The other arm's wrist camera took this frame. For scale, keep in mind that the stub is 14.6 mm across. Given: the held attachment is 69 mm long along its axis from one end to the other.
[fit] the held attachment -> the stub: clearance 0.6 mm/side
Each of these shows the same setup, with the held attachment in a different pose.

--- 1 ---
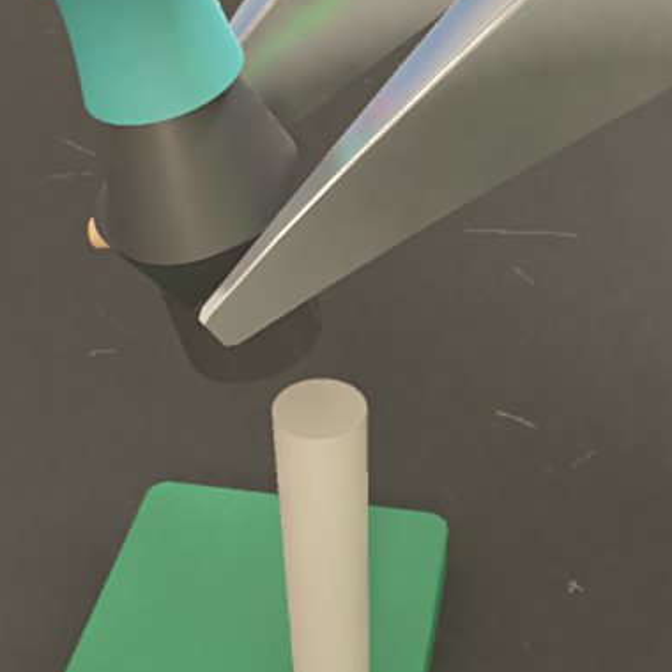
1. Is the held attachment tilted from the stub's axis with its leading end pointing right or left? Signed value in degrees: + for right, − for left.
11

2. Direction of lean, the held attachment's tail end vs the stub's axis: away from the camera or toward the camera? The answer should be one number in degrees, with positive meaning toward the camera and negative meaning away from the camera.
6

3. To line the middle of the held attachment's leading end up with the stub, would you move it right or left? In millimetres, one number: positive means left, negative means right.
-9.2

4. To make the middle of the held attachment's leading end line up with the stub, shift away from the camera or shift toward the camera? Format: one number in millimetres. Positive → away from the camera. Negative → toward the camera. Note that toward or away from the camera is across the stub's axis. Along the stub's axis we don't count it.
-5.9

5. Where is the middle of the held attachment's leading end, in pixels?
[254, 334]

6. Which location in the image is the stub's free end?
[319, 408]

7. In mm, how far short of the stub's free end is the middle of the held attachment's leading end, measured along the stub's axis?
10.5 mm

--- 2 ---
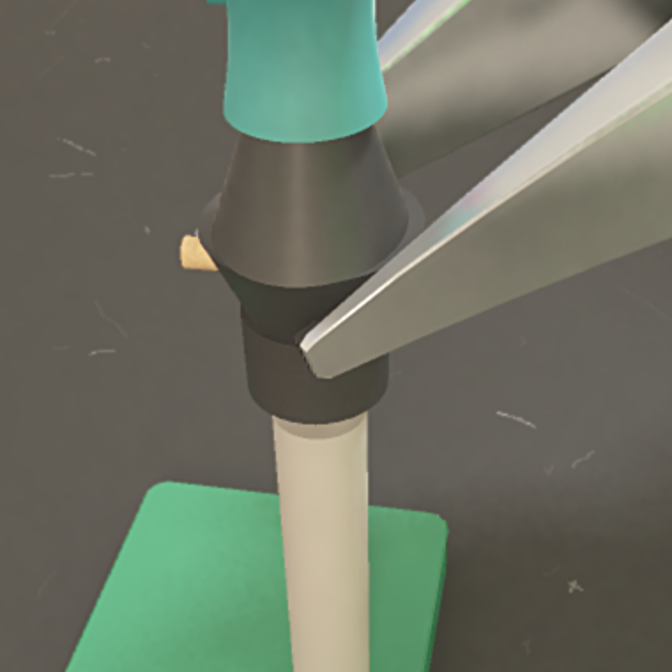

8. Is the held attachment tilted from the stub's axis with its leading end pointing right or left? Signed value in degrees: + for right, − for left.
0

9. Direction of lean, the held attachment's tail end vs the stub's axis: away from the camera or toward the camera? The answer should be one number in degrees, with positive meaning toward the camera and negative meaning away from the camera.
0

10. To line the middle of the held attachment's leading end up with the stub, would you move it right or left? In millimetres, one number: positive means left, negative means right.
0.0

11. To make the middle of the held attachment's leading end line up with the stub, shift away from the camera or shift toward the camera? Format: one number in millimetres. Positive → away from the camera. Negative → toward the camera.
0.0

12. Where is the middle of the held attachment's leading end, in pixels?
[318, 380]

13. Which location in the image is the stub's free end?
[319, 408]

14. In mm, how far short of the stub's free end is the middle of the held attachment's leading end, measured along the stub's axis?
5.5 mm

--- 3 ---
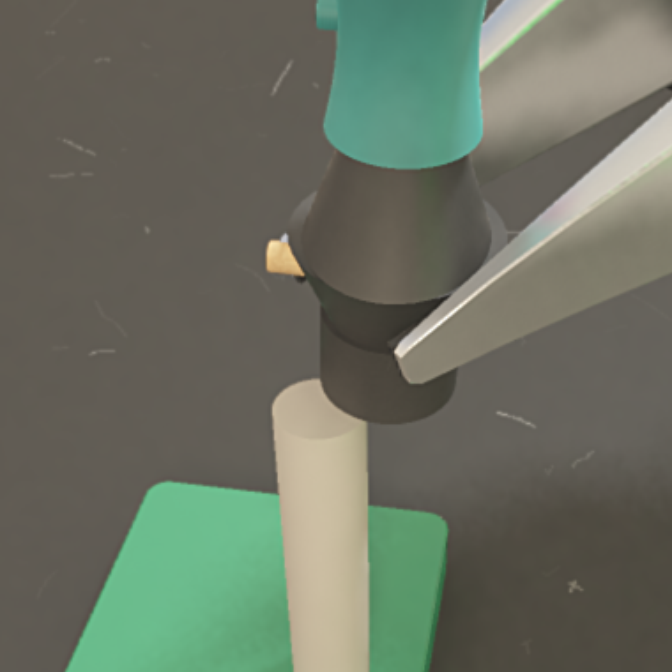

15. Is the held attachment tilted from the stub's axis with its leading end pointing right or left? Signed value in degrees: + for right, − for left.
-2

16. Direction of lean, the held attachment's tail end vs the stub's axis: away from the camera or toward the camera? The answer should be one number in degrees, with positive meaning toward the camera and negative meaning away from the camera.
4

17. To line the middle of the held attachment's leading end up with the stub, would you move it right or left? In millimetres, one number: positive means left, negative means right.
10.7

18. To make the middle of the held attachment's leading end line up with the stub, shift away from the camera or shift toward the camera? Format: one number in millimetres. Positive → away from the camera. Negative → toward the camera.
-5.8

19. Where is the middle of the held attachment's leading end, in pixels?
[387, 378]

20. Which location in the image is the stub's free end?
[319, 408]

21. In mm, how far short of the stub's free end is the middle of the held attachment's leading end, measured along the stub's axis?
1.0 mm

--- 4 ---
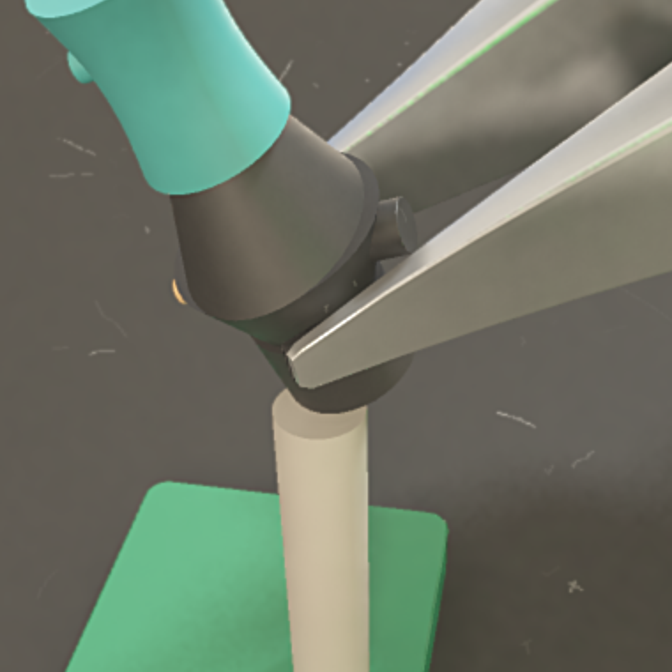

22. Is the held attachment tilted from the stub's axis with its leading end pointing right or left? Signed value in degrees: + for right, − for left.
22

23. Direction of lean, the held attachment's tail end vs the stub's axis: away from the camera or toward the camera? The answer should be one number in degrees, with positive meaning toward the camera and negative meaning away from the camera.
9

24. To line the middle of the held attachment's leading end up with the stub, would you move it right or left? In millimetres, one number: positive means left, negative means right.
5.2

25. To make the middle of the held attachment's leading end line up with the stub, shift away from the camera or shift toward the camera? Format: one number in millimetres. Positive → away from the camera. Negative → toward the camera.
-2.9

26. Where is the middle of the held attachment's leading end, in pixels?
[351, 359]

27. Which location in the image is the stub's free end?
[319, 408]

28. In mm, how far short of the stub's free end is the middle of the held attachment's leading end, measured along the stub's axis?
7.1 mm

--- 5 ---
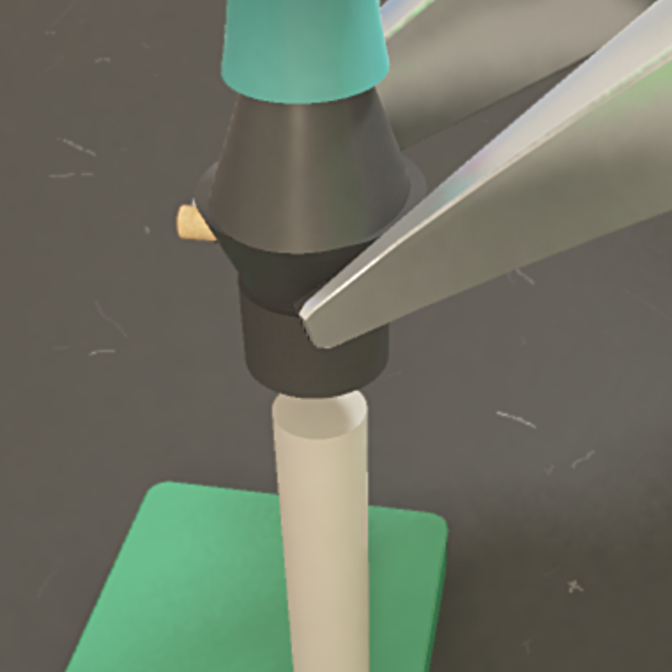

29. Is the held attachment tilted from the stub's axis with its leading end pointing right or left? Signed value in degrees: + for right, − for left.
0

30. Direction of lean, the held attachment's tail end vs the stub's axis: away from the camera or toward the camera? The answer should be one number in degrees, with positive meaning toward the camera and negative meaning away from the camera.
0

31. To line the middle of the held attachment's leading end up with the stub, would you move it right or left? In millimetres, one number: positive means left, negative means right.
0.0

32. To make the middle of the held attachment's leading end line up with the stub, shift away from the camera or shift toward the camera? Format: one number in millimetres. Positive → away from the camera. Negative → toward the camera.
0.0

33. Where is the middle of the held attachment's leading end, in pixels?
[317, 355]

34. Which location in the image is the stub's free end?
[319, 408]

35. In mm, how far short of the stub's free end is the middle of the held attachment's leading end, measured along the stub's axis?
10.2 mm

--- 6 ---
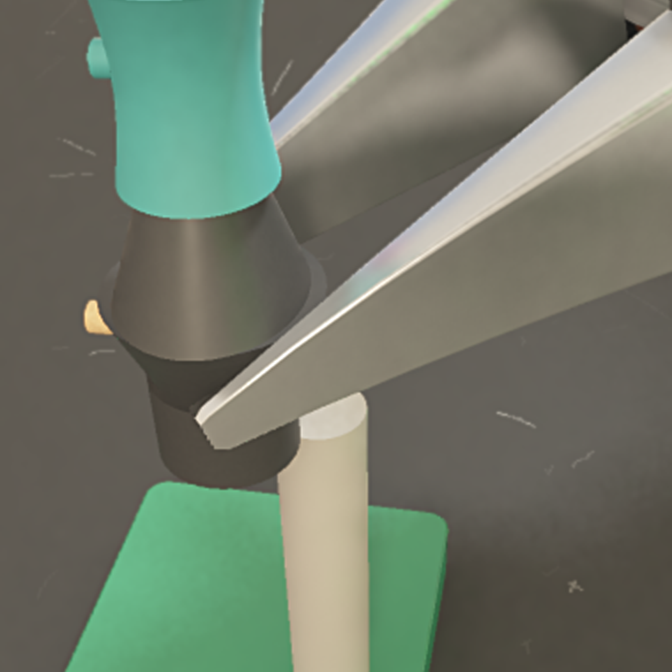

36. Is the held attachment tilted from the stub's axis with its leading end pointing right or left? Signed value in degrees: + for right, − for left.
0

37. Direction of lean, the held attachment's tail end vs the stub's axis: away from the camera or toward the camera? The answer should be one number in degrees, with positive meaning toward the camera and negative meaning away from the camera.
0

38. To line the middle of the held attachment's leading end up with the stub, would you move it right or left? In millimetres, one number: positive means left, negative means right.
-13.9

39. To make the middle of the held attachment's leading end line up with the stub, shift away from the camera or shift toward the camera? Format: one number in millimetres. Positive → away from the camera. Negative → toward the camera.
6.4

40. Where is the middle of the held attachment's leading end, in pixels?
[230, 441]

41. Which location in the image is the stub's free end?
[319, 408]

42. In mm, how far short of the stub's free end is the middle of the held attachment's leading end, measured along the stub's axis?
0.1 mm

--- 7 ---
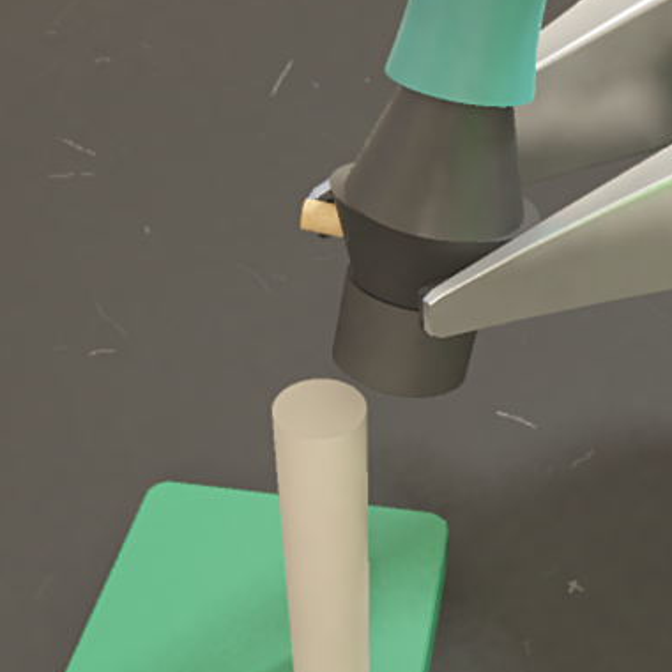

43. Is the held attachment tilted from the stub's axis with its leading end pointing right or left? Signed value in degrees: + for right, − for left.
-11

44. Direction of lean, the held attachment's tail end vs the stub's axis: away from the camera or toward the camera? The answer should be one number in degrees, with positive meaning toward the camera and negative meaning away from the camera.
-9

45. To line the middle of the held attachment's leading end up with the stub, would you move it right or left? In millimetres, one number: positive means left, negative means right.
12.4

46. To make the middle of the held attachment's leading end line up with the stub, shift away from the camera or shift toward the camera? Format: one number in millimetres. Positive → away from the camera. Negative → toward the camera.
-7.5

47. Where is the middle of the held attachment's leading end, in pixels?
[398, 363]

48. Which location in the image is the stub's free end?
[319, 408]

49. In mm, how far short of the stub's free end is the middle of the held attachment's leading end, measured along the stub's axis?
2.6 mm
